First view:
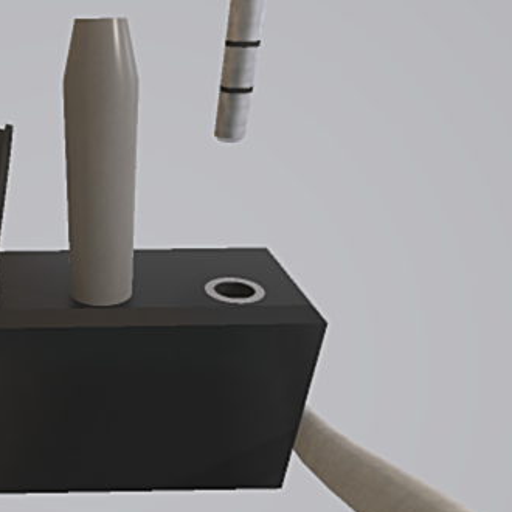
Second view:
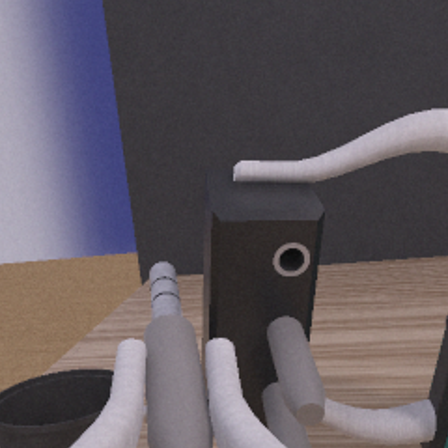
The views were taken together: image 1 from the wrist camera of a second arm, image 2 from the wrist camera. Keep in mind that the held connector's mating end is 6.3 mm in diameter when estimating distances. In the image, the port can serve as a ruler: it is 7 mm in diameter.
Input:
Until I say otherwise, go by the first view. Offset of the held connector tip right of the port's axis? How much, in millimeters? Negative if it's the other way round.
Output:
-4.8
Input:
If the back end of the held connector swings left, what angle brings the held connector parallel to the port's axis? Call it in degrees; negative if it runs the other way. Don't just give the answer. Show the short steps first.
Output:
Tip at (229, 139)
20 mm back along its center line: (245, 23)
If it were straight, that would be at (243, 22)
The difference has a component of 1.5 px right
At about 5.61 px/mm, that's 1.5 / 5.61 = 0.3 mm
Its back end leans asin(0.3 / 20) = 1° that way, so its tip points left
Answer: 1
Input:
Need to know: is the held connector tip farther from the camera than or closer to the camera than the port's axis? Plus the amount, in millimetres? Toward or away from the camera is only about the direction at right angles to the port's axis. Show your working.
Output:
The first view: tip at (229, 139), port at (234, 290)
The second view: tip at (162, 272), port at (291, 260)
Let g be the gap along the axis, d the offset away from the first view's camera, and s the offset to the right in the first view
s ≈ -4.8 mm
In the first view it looks 30.1 mm out along the axis: 0.91 g + 0.41 d + 0.01 s = 30.1
In the second view it looks -9.2 mm out along the axis: 0.44 g - 0.58 d - 0.68 s = -9.2
Solving: g = 17.5 mm, d = 34.7 mm
Answer: 34.7 mm farther
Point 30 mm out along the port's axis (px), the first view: (265, 89)
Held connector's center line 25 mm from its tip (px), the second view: (168, 324)
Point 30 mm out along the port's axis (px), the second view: (313, 313)
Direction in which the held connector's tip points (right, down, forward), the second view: [-0.08, -0.51, 0.86]
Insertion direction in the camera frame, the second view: [-0.02, -0.51, 0.86]
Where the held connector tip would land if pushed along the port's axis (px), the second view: (163, 244)
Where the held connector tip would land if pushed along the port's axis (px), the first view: (218, 223)
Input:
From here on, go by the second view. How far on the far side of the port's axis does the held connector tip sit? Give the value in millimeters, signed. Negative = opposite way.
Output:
-12.0
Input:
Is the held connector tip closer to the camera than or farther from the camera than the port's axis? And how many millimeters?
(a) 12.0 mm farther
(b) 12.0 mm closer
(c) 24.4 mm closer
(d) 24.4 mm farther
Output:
b
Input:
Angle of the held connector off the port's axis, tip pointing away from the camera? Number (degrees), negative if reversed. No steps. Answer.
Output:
-1
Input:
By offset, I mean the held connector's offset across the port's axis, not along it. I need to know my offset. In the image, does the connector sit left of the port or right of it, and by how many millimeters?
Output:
Left of it, 32.7 mm
